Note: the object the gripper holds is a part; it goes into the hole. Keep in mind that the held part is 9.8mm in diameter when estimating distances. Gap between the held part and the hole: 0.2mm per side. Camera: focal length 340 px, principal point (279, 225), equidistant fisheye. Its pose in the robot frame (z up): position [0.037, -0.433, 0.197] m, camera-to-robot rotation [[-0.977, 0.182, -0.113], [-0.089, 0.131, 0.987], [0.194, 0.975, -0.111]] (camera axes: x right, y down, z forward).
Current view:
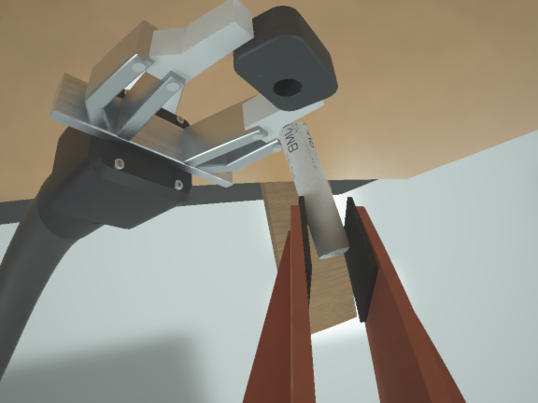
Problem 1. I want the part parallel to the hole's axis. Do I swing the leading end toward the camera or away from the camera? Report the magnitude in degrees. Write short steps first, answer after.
Leading end at (292, 130)
30 mm back along its center line: (321, 213)
If it were straight, that would be at (303, 216)
The difference has a component of 0.7 px away from the camera
At about 1.05 px/mm, that's 0.7 / 1.05 = 0.7 mm
Its tail end leans asin(0.7 / 30) = 1° that way, so its leading end points toward the camera
Final answer: Away, 1°
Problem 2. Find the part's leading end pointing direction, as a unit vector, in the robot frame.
[0.07, 0.18, -0.98]
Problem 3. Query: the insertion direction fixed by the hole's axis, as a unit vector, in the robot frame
[-0.12, 0.17, -0.98]
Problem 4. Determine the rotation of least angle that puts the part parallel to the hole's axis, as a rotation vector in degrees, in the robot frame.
[0, 11, 2]
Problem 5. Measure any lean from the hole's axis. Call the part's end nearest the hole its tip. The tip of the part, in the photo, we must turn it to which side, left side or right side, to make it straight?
right
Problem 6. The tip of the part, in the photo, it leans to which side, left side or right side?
left
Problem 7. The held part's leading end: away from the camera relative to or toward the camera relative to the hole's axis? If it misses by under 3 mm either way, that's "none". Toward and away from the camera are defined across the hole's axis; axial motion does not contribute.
none
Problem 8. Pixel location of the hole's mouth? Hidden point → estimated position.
(287, 88)
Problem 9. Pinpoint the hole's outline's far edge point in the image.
(288, 97)
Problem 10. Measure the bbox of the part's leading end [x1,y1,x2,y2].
[278, 121, 306, 139]
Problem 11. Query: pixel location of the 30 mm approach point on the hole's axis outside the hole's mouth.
(296, 161)
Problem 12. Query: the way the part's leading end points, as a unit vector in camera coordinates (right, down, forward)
[-0.27, -0.92, 0.28]
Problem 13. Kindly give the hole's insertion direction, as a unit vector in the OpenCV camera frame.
[-0.09, -0.95, 0.29]
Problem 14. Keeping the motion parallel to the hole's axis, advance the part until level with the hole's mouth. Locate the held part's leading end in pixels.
(287, 88)
